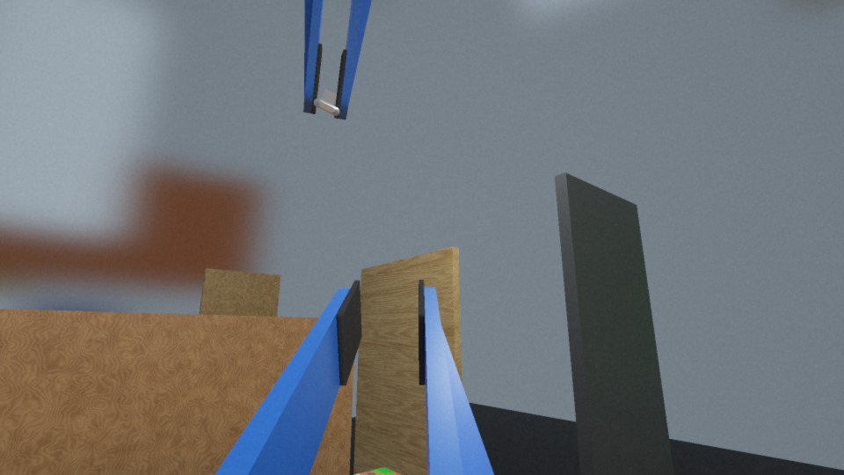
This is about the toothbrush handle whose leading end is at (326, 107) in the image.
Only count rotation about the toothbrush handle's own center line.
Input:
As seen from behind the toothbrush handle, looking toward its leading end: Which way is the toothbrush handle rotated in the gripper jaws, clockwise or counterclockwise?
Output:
Counterclockwise

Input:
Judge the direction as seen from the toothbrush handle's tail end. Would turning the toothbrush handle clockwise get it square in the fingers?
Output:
Yes

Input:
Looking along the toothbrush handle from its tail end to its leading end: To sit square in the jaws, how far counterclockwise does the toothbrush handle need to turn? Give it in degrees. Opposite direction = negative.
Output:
-15.4
